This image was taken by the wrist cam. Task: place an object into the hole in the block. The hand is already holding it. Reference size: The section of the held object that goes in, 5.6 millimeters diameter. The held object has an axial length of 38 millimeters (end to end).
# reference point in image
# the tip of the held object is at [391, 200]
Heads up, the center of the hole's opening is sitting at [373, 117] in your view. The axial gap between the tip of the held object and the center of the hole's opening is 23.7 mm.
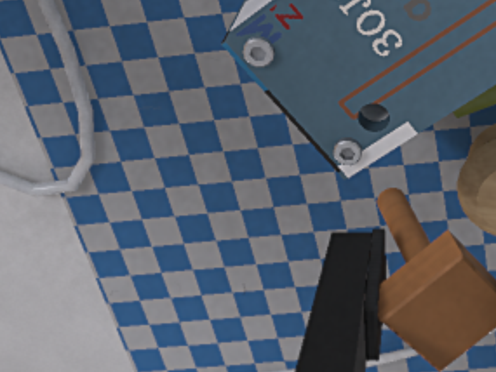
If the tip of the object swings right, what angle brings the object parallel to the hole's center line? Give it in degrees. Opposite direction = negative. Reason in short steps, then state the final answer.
Tip at [391, 200]
30 mm back along its center line: [437, 289]
If it were straight, that would be at [379, 298]
The difference has a component of 55.9 px right
At about 6.02 px/mm, that's 55.9 / 6.02 = 9.3 mm
Its back end leans asin(9.3 / 30) = 18° that way, so its tip points left
Answer: +18

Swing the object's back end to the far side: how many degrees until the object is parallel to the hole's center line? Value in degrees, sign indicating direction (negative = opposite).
+5

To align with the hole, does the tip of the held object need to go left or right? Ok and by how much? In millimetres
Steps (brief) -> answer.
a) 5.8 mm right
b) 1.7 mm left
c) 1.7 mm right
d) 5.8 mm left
Tip at [391, 200], hole at [373, 117]
Gap along the axis ≈ 23.7 mm
Pushed straight in, it lands at [398, 139]
Its miss has a component of 27.4 px right
Scale that way ≈ 4.75 px/mm
Offset = 27.4 / 4.75 = 5.8 mm
Answer: d

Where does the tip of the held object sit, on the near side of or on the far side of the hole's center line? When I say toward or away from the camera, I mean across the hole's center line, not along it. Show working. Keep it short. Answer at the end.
Tip at [391, 200], hole at [373, 117]
Gap along the axis ≈ 23.7 mm
Pushed straight in, it lands at [398, 139]
Its miss has a component of 18.2 px to the far side
Scale that way ≈ 4.16 px/mm
Offset = 18.2 / 4.16 = 4.4 mm
Answer: far side
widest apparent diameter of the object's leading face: 29 px
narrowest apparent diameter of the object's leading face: 24 px
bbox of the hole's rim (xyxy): [357, 103, 389, 131]
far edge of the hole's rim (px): [371, 131]
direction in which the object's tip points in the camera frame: [-0.30, -0.52, 0.80]
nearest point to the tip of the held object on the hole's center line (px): [363, 176]
